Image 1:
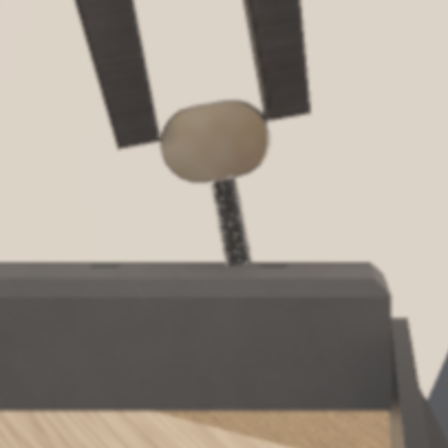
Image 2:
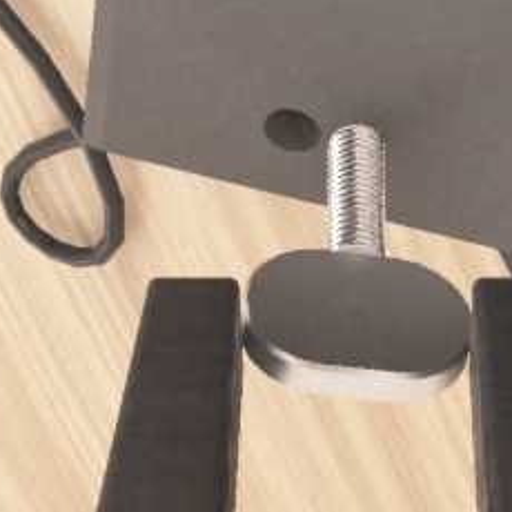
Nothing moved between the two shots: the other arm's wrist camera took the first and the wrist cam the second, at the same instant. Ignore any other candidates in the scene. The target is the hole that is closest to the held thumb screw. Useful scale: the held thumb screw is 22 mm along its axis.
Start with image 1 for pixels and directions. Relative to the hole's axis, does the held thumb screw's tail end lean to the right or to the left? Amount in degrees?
Left, 10 degrees
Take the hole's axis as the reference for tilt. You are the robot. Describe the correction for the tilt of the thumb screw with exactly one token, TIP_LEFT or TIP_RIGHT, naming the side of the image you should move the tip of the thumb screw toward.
TIP_LEFT
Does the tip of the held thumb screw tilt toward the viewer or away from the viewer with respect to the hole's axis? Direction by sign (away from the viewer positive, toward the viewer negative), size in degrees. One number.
5
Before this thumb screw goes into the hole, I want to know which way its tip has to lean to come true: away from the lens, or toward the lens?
Toward the lens
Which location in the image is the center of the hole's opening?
(273, 266)
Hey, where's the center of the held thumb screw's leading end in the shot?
(239, 262)
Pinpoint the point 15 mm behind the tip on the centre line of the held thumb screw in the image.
(218, 156)
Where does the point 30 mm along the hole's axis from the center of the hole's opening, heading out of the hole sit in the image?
(273, 49)
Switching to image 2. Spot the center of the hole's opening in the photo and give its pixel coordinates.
(292, 130)
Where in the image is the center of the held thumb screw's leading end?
(356, 143)
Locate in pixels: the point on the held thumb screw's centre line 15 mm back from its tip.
(356, 298)
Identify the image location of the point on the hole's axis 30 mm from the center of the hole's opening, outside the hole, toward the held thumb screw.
(188, 478)
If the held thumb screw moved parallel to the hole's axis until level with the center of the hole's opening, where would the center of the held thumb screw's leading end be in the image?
(357, 138)
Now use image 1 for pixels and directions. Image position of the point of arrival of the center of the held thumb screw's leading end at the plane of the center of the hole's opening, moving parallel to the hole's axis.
(239, 266)
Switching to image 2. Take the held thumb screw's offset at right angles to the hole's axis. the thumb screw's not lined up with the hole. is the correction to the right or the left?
to the left
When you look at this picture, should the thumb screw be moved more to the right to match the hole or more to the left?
left
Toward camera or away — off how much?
1.1 mm toward the camera.
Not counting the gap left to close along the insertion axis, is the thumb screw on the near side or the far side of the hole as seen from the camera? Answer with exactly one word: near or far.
near
